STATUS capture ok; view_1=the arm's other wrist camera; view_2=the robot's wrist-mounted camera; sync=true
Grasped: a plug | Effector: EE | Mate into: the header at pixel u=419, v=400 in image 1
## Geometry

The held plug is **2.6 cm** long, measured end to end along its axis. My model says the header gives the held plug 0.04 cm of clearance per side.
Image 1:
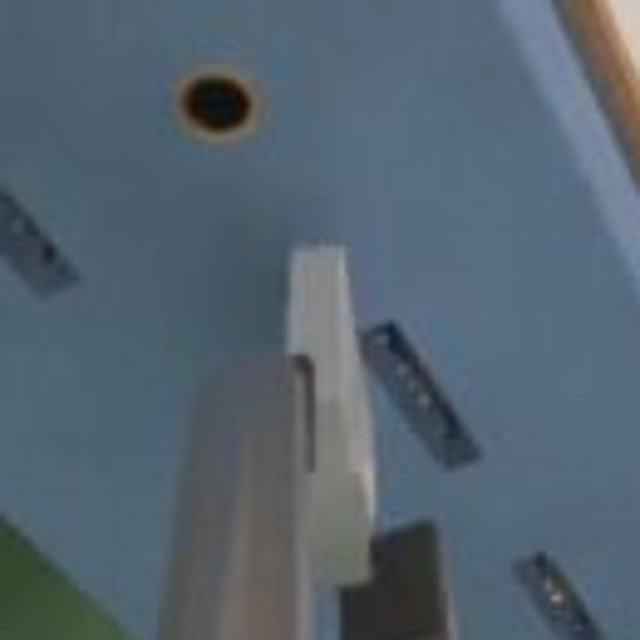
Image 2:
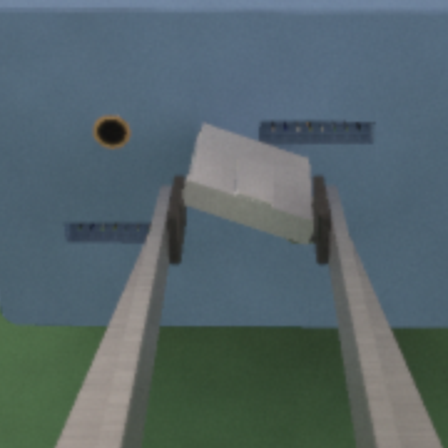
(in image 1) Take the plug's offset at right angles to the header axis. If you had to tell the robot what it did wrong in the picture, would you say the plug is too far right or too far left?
I'd say it's too far left.
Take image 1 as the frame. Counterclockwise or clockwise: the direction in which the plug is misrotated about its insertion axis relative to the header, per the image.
clockwise
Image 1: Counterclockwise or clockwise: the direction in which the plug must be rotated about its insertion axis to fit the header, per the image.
counterclockwise
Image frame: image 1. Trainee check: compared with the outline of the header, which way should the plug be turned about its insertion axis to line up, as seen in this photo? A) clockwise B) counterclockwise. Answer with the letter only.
B
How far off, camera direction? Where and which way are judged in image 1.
12.3 mm too close to the camera.
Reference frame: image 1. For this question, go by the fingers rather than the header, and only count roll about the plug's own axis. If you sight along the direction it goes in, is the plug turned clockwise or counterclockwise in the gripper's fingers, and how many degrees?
Clockwise, 19.8 degrees
